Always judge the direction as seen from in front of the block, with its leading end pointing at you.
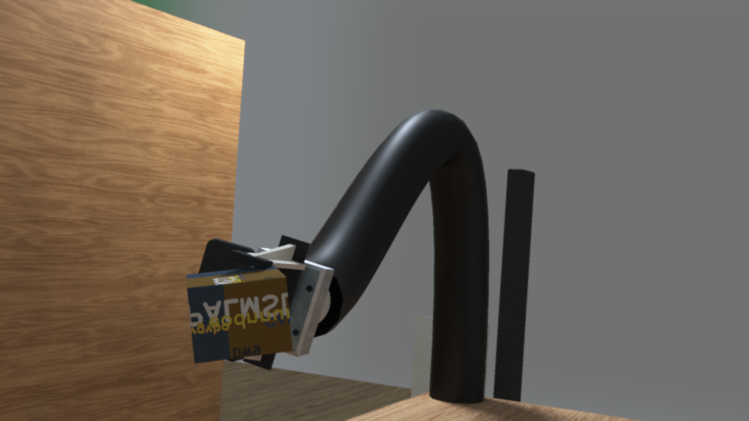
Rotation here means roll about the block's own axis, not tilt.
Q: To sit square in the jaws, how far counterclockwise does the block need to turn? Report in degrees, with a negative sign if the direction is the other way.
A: -23
